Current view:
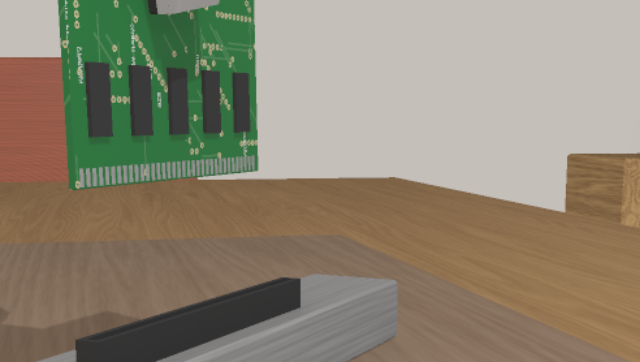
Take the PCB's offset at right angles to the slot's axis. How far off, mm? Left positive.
5.5 mm

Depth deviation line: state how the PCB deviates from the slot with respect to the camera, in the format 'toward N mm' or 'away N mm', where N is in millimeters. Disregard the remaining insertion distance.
away 28.5 mm
